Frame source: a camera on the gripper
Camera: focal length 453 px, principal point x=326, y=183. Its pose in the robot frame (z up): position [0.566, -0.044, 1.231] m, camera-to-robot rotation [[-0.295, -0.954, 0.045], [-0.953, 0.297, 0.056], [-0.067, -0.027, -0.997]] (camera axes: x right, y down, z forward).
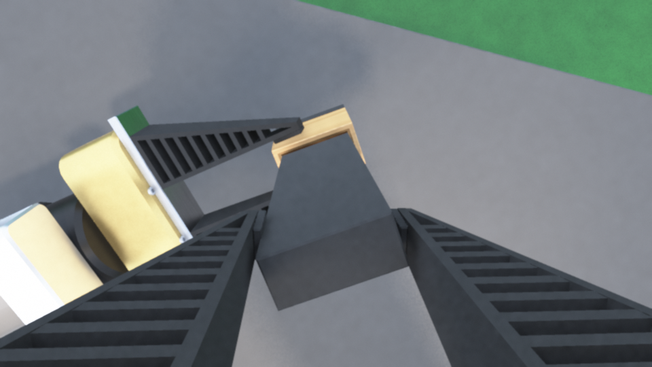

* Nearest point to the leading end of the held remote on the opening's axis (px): x=319, y=158
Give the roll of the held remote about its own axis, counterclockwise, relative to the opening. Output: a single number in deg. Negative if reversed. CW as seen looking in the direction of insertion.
0.0
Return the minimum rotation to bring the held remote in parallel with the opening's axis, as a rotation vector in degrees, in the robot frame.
[-1, -5, 0]
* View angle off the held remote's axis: 12.1 degrees
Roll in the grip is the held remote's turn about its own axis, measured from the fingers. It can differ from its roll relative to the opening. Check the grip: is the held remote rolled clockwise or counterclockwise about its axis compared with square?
Counterclockwise
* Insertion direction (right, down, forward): [-0.05, -0.35, 0.94]
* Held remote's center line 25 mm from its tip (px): x=321, y=169
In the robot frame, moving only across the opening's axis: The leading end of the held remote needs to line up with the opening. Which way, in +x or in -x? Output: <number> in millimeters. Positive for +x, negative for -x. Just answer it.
0
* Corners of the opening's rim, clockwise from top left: x=280, y=155, x=347, y=131, x=357, y=160, x=292, y=182
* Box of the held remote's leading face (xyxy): [283, 133, 355, 182]
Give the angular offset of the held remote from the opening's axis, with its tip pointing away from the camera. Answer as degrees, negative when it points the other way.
5.3
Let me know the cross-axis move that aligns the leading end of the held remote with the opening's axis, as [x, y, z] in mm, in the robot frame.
[0.0, 0.2, 0.0]
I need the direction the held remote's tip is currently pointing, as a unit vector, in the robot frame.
[0.31, 0.01, -0.95]
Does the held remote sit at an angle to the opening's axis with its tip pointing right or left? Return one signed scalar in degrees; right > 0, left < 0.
0.1
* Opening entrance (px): x=319, y=157
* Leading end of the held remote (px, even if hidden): x=319, y=158
